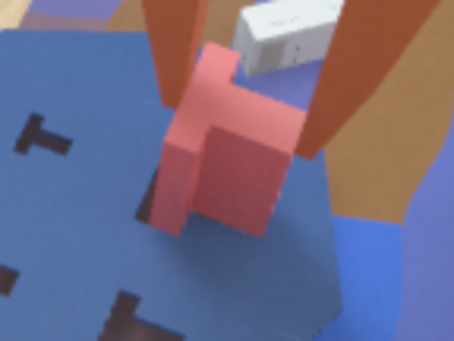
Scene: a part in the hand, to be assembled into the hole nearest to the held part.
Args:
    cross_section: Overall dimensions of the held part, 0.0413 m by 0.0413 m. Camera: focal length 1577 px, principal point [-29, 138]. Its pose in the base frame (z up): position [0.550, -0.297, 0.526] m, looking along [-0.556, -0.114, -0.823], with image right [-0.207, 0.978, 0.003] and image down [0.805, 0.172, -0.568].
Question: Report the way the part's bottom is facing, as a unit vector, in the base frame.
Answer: [-0.18, 0.00, -0.98]
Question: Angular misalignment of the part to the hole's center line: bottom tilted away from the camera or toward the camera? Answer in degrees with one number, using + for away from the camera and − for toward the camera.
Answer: +10.5
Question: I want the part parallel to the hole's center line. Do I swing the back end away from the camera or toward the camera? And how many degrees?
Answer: Away, 10.5°
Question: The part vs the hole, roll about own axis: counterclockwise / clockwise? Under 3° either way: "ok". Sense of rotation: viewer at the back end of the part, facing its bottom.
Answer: ok
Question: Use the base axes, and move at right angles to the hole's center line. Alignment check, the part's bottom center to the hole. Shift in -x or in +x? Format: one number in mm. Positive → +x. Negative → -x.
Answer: -2
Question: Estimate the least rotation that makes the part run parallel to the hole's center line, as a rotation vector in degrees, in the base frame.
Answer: [0, -10, 0]
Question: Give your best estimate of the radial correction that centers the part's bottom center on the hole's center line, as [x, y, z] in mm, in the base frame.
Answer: [-2.1, -6.4, 0.0]
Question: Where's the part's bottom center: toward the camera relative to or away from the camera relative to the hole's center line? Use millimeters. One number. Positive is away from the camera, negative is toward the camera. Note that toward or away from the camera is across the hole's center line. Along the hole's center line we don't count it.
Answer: -2
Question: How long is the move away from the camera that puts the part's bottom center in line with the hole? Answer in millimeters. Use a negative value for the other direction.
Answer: +2
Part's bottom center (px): [218, 199]
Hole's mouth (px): [202, 196]
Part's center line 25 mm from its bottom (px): [225, 173]
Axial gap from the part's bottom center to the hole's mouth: 4 mm
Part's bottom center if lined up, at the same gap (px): [203, 191]
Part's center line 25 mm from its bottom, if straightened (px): [227, 163]
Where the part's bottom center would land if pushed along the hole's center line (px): [217, 203]
